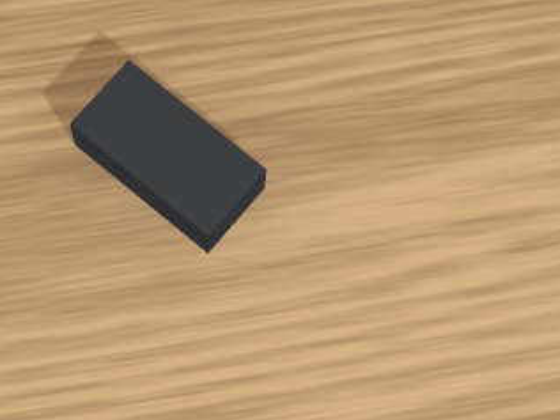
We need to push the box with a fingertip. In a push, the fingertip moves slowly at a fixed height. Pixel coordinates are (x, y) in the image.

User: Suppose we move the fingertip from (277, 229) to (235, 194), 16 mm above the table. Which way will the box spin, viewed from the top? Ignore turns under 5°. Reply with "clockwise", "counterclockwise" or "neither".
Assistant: neither
